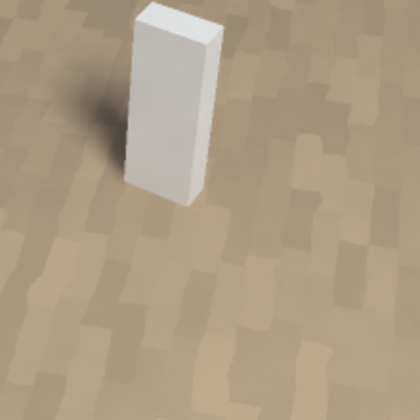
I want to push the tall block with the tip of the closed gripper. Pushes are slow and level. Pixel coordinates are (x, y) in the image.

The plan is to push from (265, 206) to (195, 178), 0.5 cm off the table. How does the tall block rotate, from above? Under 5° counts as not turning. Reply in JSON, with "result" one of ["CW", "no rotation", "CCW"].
{"result": "CCW"}
